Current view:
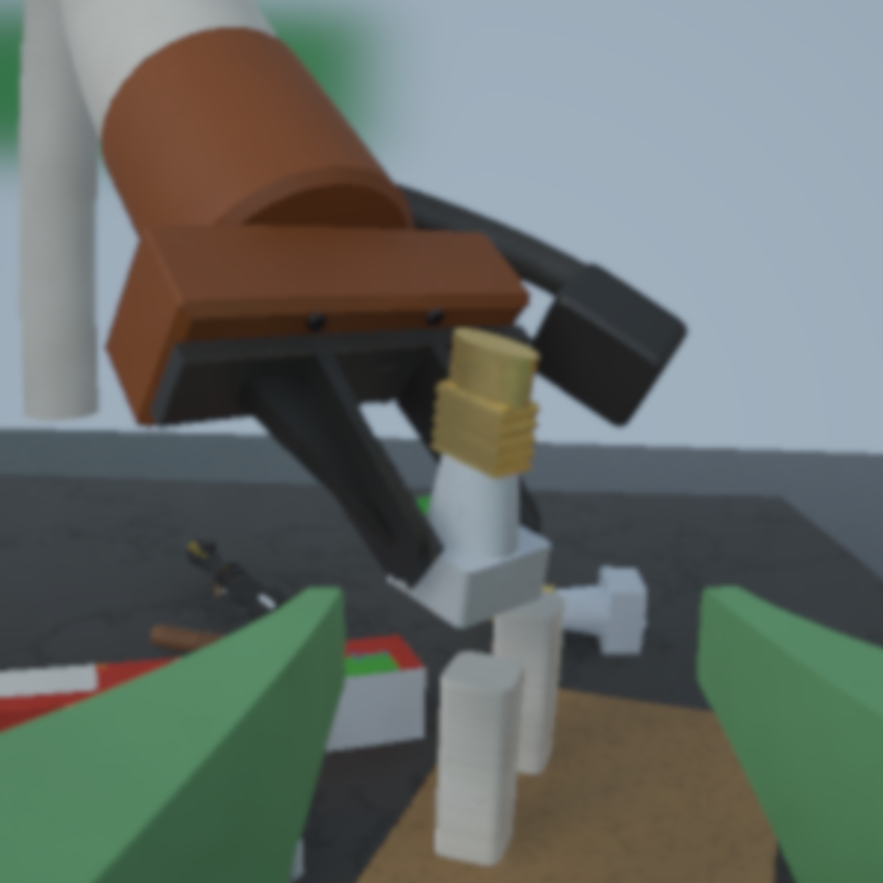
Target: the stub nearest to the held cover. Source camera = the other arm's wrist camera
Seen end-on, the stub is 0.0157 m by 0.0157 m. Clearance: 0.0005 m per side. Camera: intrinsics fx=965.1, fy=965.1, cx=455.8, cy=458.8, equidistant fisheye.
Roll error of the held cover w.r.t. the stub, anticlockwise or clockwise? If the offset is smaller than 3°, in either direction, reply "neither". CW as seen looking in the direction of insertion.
clockwise
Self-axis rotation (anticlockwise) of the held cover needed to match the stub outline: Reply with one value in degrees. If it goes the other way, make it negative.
30
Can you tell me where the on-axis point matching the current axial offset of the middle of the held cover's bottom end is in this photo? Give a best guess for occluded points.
x=488, y=598
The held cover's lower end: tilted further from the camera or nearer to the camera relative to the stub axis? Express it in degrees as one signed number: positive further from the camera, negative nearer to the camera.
8
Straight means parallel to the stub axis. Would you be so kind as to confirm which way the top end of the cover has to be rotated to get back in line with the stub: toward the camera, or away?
Away
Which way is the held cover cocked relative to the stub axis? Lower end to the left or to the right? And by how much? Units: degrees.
4° left
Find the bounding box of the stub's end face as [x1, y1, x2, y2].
[438, 650, 527, 691]
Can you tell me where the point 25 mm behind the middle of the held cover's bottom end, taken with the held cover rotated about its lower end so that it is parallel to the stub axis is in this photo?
x=469, y=476
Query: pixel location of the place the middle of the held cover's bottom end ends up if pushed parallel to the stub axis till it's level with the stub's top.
x=461, y=659
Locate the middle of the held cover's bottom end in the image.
x=464, y=588
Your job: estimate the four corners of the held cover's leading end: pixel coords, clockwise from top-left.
x=384, y=578, x=468, y=552, x=544, y=597, x=460, y=630
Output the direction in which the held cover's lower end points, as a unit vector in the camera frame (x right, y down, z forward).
[-0.10, 0.92, 0.37]
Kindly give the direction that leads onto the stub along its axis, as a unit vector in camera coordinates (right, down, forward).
[-0.04, 0.97, 0.24]
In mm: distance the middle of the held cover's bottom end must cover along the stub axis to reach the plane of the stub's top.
17.1 mm
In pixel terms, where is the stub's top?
x=484, y=670
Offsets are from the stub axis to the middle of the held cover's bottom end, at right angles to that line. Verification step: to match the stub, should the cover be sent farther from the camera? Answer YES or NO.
NO
